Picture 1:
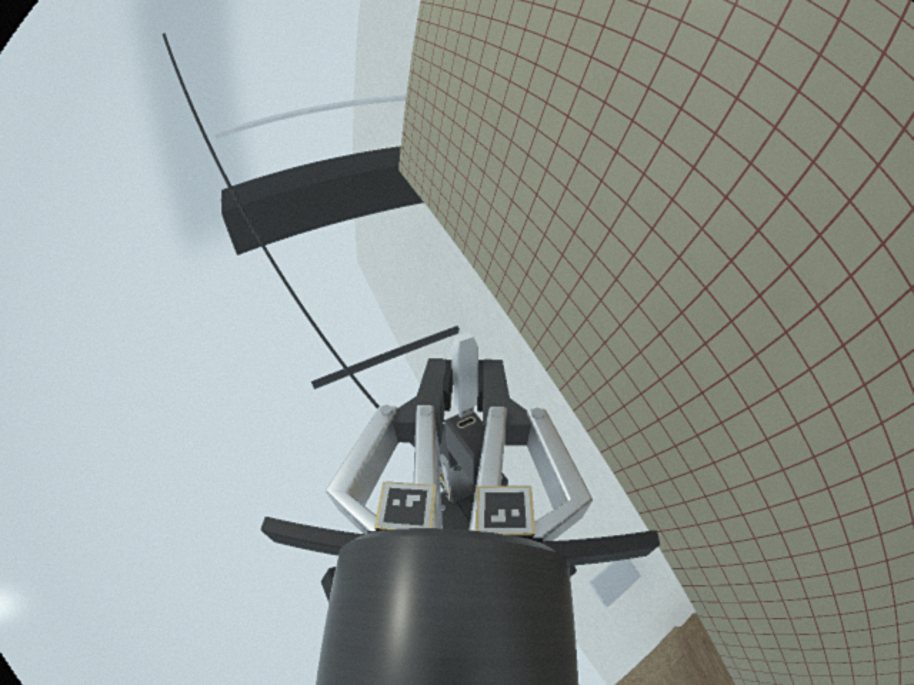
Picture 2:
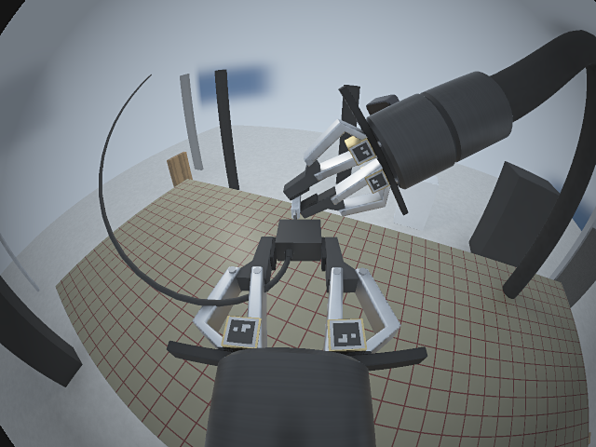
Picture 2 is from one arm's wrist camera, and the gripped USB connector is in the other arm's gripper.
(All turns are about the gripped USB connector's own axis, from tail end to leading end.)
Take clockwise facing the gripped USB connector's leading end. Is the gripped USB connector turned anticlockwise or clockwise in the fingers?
clockwise
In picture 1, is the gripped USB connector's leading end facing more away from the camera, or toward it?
away
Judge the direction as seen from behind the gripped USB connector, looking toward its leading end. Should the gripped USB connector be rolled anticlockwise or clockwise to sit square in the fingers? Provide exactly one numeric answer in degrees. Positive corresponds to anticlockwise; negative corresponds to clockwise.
-31
